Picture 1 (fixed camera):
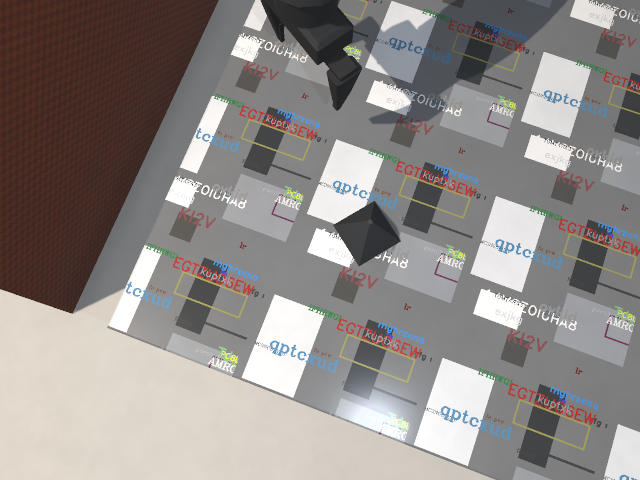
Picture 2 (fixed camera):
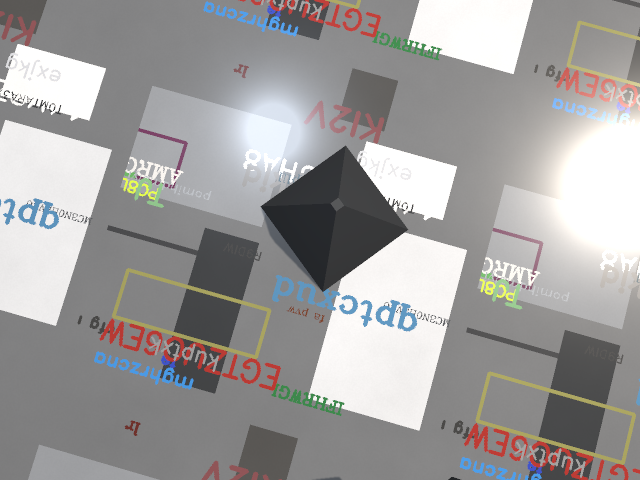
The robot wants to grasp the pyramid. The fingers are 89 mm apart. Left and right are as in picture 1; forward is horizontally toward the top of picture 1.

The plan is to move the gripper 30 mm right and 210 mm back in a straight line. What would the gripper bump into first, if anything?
Nothing
